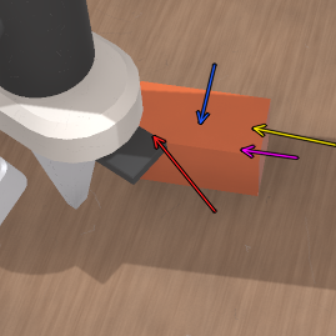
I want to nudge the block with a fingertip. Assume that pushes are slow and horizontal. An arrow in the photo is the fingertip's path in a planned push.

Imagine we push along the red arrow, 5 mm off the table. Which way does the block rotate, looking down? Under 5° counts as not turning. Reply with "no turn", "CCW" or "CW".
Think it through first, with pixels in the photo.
The push goes from [214, 211] to [154, 136].
In the photo, it goes mostly up.
The center of mass is at [199, 138]. Projected to the push's height, it's at [200, 153].
The push's line passes left of the center of mass.
Pushing up, left of the center of mass, turns it clockwise.
Answer: CW
